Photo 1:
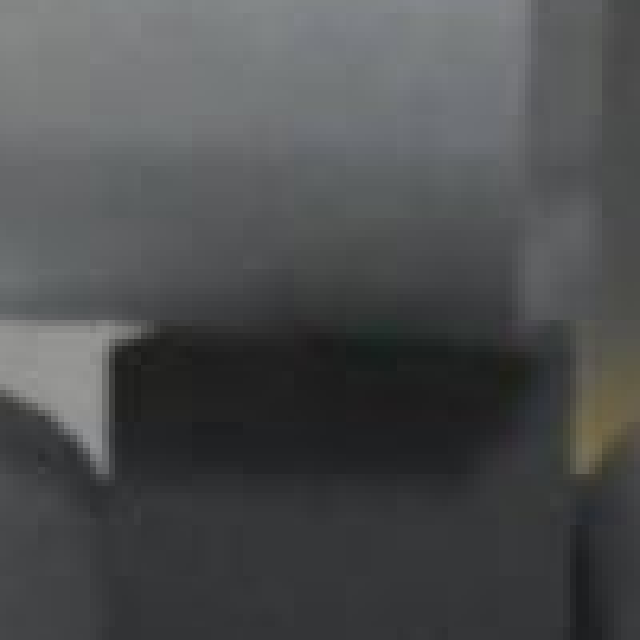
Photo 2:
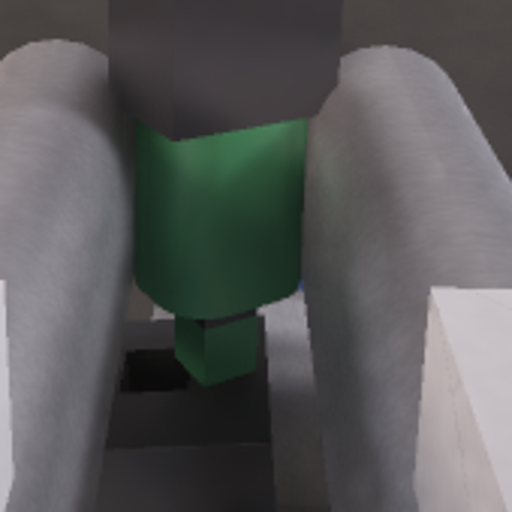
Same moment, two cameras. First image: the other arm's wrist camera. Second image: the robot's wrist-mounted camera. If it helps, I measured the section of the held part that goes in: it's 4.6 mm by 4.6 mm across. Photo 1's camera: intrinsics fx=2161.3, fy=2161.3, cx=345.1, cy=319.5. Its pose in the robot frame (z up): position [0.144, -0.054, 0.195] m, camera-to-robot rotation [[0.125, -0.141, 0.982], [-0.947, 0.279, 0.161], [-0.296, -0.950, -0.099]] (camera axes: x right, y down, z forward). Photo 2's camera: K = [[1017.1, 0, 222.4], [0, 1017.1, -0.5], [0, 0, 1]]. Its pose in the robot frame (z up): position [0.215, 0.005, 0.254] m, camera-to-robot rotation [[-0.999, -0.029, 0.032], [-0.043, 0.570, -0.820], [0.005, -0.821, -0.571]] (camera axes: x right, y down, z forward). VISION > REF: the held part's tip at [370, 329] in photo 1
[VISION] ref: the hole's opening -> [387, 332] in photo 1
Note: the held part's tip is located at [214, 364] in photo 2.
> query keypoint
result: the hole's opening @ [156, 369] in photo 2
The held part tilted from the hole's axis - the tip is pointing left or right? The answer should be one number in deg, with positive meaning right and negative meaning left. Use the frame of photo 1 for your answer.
-4
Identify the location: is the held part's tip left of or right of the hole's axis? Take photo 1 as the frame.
left
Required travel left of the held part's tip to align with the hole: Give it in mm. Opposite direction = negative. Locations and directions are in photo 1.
-1
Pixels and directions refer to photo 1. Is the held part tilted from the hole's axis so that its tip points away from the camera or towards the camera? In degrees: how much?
5° away
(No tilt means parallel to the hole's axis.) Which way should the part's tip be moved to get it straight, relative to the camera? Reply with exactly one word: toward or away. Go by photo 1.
toward
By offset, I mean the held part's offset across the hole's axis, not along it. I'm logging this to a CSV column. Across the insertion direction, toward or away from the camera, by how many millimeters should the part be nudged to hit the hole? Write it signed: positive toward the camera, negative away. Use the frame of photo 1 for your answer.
-5
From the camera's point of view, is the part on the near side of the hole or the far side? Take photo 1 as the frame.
The near side.
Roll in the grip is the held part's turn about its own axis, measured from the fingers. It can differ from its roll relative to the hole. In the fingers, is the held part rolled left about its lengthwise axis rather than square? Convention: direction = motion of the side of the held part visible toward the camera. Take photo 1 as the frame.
no
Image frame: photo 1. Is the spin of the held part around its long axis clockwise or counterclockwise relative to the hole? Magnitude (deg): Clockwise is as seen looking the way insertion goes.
31° counterclockwise
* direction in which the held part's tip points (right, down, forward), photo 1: [-0.09, 0.98, 0.16]
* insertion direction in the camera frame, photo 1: [-0.02, 1.00, 0.06]
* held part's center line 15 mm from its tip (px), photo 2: [219, 180]
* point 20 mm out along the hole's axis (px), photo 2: [133, 131]
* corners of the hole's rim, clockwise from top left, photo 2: [125, 350], [190, 347], [188, 390], [119, 393]
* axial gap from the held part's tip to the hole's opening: 0 mm
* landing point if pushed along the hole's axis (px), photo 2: [215, 369]
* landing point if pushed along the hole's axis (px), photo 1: [370, 341]
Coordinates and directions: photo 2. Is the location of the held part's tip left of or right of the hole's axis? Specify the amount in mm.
5 mm right
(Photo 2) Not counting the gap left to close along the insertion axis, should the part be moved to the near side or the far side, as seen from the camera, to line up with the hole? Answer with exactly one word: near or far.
far
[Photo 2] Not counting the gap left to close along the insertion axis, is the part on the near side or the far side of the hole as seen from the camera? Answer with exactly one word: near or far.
near
